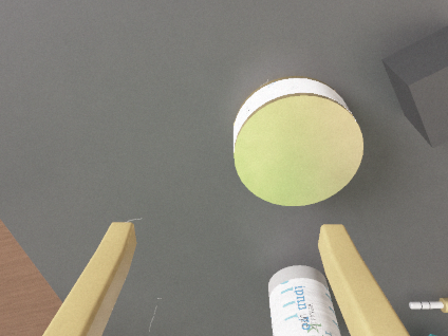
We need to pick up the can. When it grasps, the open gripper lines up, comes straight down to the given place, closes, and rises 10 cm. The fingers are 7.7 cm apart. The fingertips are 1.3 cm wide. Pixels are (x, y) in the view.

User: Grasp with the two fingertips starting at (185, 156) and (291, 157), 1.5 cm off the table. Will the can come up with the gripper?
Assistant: No
